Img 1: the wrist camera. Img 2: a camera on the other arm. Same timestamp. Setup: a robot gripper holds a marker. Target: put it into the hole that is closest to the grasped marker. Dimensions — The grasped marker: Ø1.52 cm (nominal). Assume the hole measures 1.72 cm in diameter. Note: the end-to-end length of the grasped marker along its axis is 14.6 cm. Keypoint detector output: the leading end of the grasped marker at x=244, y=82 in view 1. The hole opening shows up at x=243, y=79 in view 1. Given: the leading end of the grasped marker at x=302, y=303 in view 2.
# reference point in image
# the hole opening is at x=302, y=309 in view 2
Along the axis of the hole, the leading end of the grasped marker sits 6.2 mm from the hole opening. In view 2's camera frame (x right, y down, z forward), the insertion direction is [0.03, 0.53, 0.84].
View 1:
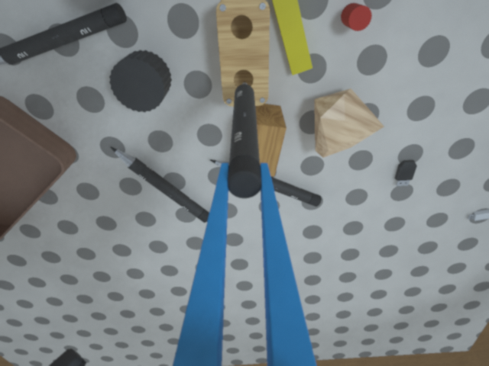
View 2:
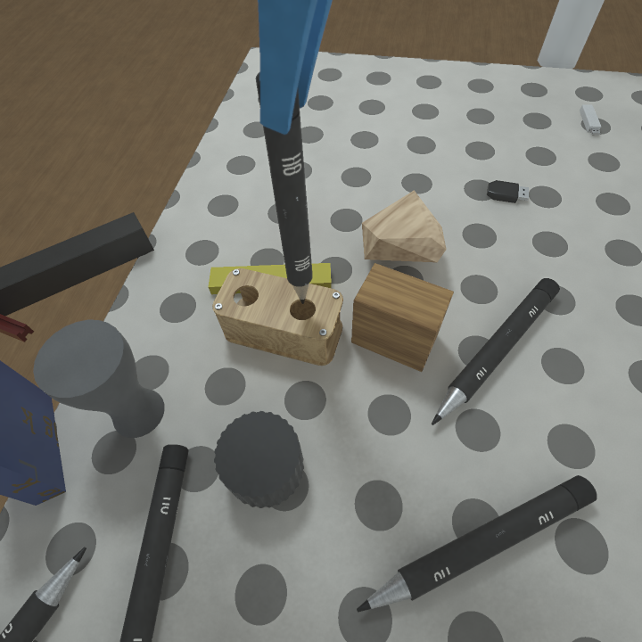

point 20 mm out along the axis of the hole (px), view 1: x=243, y=87
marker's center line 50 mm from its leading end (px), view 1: x=244, y=104
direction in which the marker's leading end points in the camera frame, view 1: [0.00, -0.59, 0.81]
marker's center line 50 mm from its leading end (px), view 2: x=296, y=251
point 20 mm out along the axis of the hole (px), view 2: x=300, y=291
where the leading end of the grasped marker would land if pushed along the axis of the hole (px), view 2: x=303, y=308
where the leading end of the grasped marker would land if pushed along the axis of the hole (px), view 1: x=244, y=80
